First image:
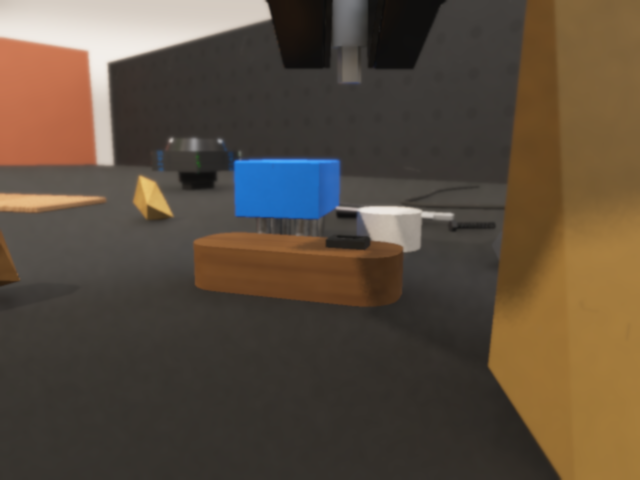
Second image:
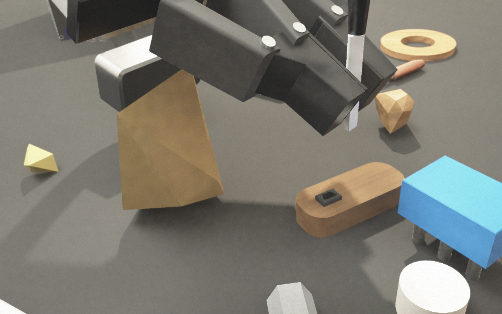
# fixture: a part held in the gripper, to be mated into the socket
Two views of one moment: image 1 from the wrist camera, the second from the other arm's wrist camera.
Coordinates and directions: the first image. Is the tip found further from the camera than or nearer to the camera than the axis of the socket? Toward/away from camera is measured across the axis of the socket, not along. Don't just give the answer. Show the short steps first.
The first image: tip at (349, 82), socket at (348, 237)
The second image: tip at (349, 127), socket at (328, 195)
Let g be the gap along the axis, d the offset away from the first image's camera, and s the offset to the right in the first image
s ≈ -0.4 mm
In the first image it looks 36.0 mm out along the axis: 0.99 g + 0.17 d = 36.0
In the second image it looks 6.8 mm across the axis (right is positive): 0.79 d - 0.61 s = 6.8
Solving: g = 34.9 mm, d = 8.3 mm
Answer: Further
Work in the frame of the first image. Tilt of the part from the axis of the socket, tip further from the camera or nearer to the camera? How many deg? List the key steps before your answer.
Tip at (349, 82)
10 mm back along its center line: (349, 37)
If it were straight, that would be at (350, 37)
The difference has a component of 0.0 px nearer to the camera
At about 1.03 px/mm, that's 0.0 / 1.03 = 0.0 mm
Its upper end leans asin(0.0 / 10) = 0° that way
Answer: 0°
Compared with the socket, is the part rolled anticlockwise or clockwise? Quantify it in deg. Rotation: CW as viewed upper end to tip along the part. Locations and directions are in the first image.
18° anticlockwise
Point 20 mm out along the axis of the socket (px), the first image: (350, 148)
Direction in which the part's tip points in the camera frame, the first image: [0.01, 0.98, 0.18]
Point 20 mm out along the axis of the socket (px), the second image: (329, 154)
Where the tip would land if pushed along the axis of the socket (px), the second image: (345, 203)
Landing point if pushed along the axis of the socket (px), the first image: (346, 231)
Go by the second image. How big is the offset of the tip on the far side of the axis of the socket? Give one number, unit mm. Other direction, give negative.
-4.6
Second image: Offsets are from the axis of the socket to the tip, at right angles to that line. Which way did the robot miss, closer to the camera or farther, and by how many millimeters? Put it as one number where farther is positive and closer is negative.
-4.6 mm
